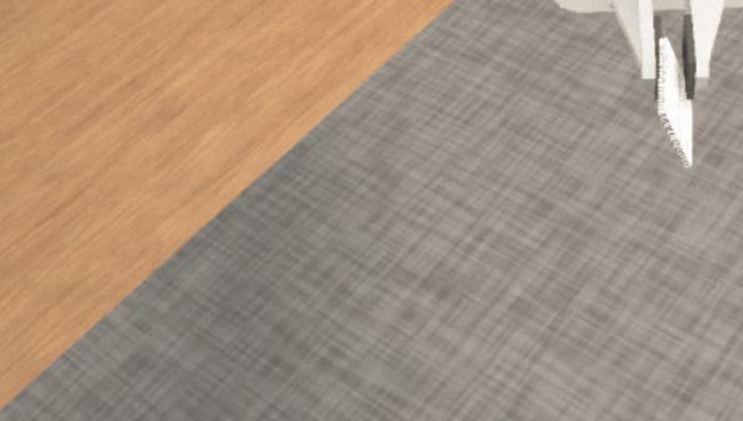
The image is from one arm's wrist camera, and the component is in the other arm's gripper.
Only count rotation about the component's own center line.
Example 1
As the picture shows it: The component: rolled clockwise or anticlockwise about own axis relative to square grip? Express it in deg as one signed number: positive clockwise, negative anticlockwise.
-21

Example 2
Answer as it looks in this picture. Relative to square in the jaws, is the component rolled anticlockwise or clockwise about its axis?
Anticlockwise

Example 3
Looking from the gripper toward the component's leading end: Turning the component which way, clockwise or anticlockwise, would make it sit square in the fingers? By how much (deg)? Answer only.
21 deg anticlockwise

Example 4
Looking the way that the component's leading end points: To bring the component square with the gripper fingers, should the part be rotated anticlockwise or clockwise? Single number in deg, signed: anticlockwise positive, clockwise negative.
21
